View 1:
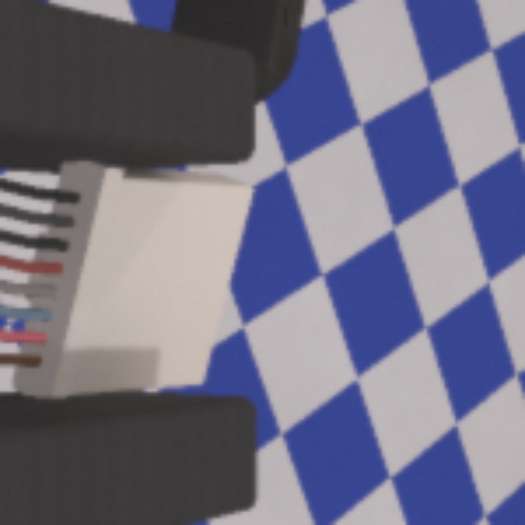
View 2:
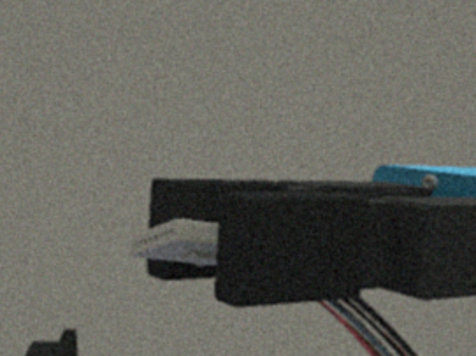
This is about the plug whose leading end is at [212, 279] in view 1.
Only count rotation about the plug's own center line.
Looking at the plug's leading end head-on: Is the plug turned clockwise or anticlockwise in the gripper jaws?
anticlockwise
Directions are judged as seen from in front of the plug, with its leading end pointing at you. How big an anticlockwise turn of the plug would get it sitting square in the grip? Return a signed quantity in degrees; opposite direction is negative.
-19
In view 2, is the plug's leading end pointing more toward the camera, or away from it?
toward
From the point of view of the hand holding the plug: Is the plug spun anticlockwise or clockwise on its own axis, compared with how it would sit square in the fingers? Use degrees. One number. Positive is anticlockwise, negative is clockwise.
-19
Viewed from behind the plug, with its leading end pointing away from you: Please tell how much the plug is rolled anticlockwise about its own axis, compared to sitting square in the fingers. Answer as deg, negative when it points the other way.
-19
